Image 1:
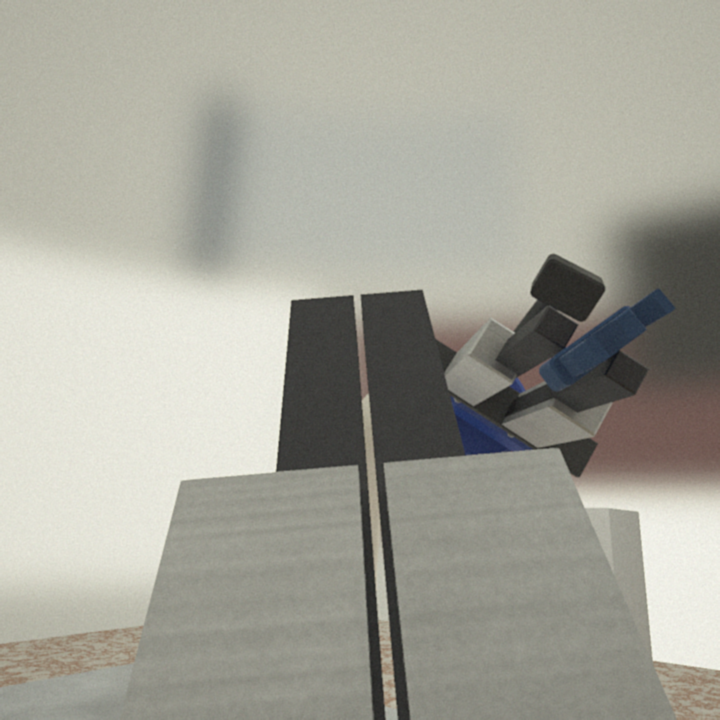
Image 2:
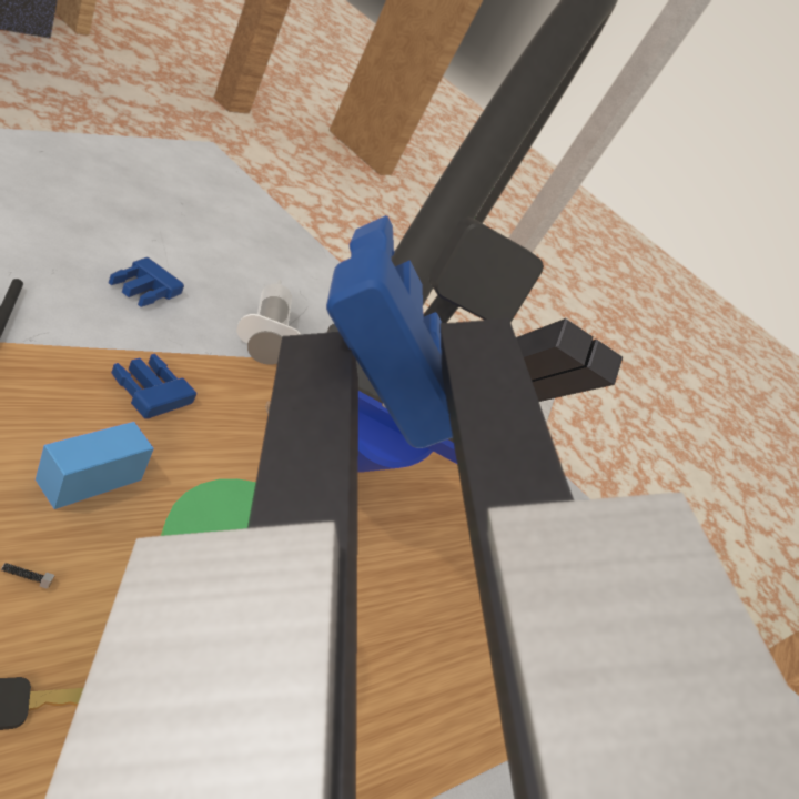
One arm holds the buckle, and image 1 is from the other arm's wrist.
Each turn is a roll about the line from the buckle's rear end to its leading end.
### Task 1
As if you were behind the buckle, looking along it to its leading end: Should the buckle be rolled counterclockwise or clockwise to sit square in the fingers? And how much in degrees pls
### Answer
Clockwise, 22 degrees
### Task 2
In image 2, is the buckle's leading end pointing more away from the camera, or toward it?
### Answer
Away
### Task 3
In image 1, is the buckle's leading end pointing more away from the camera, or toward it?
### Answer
Toward
